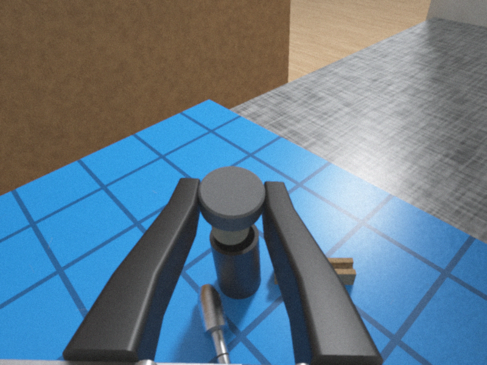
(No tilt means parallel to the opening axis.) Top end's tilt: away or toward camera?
toward

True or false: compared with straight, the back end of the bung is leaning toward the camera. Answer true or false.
true

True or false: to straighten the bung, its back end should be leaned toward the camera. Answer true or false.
false

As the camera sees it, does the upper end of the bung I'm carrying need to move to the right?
No

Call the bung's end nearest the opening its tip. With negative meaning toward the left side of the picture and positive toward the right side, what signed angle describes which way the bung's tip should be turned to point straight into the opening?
+5°

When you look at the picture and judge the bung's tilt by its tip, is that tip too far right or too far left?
The tip is too far left.

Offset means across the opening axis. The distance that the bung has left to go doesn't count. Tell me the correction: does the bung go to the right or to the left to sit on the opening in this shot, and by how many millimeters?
To the right, 1.4 millimeters

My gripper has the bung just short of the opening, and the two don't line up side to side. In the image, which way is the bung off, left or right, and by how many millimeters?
Left, 1.4 mm
